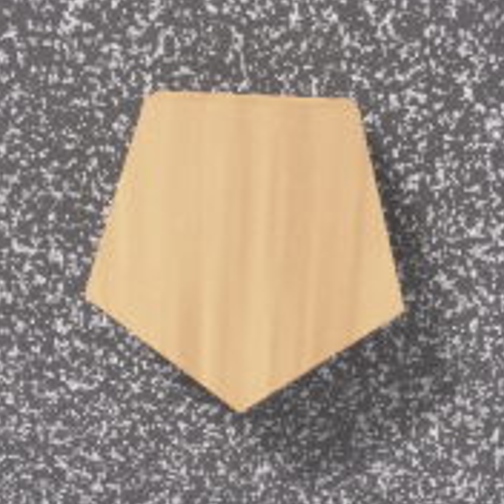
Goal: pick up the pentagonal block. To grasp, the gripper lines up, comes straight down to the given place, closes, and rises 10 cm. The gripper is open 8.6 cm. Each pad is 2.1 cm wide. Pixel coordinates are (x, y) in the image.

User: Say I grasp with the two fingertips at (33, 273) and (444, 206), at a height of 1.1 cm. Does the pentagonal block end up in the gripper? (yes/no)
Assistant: yes
